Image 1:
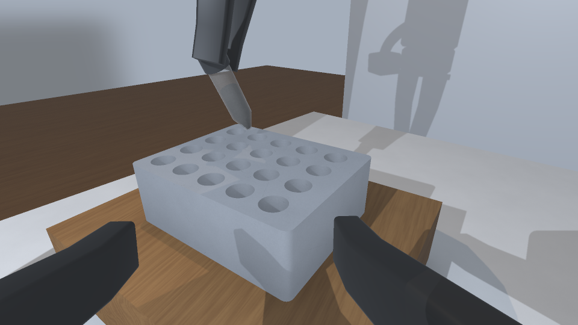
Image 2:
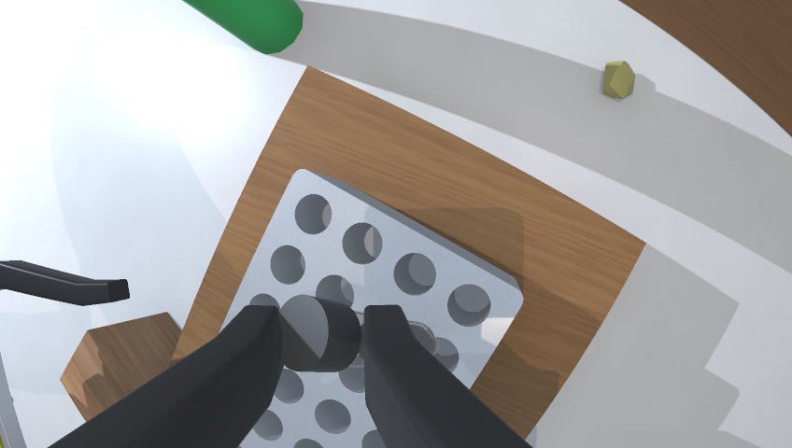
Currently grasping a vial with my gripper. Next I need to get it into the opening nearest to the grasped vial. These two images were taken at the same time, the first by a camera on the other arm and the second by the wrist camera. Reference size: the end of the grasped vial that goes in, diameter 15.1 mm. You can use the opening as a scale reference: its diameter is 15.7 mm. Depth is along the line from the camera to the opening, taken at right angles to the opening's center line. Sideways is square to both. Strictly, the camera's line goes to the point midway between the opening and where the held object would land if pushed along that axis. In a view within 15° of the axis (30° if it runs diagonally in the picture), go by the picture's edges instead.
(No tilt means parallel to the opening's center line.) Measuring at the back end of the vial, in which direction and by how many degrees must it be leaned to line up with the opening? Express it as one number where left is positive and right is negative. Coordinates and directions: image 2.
-26°

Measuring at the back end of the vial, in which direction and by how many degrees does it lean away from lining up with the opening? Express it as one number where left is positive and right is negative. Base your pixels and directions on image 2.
+26°

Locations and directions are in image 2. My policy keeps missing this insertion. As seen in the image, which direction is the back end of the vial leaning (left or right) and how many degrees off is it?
Left, 26 degrees

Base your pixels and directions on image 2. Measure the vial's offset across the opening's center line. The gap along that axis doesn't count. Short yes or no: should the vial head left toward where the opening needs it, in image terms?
No

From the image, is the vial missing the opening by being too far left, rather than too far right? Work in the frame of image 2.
Yes

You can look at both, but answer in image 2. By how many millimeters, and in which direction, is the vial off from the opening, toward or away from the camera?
5.6 mm toward the camera

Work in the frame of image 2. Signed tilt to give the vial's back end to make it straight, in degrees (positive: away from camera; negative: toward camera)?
+6°

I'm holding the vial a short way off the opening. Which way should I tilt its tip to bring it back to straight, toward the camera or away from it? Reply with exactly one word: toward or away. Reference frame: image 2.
toward

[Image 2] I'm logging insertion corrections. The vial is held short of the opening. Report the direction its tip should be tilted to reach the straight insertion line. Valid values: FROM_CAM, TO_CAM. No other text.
TO_CAM
